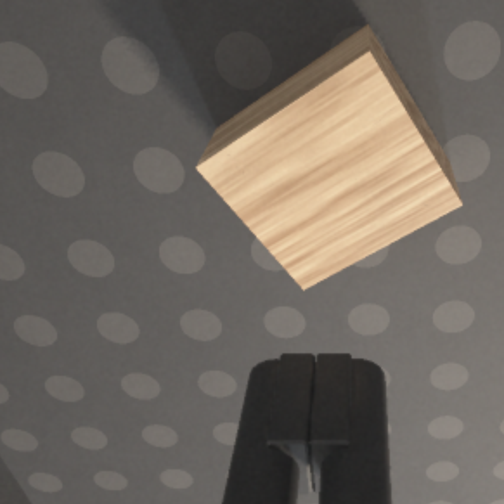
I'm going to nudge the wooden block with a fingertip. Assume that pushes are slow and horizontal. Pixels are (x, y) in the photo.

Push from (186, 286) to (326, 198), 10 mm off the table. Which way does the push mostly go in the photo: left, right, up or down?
right

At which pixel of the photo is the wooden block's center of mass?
(334, 164)

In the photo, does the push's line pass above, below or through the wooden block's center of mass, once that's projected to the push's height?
Below it

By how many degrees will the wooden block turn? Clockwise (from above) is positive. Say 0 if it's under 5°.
-26
